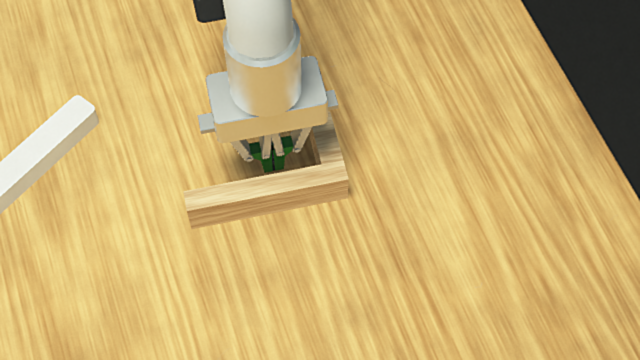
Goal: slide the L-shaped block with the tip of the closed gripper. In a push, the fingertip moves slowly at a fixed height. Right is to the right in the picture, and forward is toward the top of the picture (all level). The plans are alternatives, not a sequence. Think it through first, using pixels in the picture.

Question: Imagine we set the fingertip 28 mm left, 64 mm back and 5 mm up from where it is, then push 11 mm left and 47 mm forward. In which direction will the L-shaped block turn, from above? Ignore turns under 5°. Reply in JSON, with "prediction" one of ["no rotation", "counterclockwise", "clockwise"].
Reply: Center of mass: (283, 181)
Path: (237, 227) to (227, 179)
Looking along the push, its line passes 47 mm left of the center of mass.
Pushing on the left turns it clockwise.
Answer: {"prediction": "clockwise"}

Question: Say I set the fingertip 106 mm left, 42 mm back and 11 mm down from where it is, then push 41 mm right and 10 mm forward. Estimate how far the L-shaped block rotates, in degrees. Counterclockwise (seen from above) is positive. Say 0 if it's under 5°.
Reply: Center of mass: (283, 181)
Path: (151, 214) to (198, 203)
Looking along the push, its line passes 2 mm left of the center of mass.
That leaves almost no lever to turn it.
Answer: 0

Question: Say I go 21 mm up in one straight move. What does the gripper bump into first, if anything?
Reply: Path of the gripper's tip: (273, 165) to (271, 153)
Height above the table: 18 mm to 39 mm
Nothing is in the way.
Answer: Nothing

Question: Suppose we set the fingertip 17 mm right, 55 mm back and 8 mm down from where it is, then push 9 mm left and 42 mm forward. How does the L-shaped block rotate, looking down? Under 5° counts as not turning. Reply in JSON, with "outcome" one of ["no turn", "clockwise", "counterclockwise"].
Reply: Center of mass: (283, 181)
Path: (292, 225) to (282, 182)
Looking along the push, its line passes 1 mm left of the center of mass.
That leaves almost no lever to turn it.
Answer: {"outcome": "no turn"}

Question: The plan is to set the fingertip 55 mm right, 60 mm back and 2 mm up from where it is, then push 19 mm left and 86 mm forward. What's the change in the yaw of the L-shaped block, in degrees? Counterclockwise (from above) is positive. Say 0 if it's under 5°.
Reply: Center of mass: (283, 181)
Path: (335, 225) to (313, 139)
Looking along the push, its line passes 35 mm right of the center of mass.
Pushing on the right turns it counterclockwise.
Answer: 38

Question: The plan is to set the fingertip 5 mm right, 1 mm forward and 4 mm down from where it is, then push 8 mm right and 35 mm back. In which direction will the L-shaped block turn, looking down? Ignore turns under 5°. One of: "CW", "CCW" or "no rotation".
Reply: Center of mass: (283, 181)
Path: (279, 166) to (287, 202)
The line of the push goes through the center of mass.
That leaves almost no lever to turn it.
Answer: no rotation
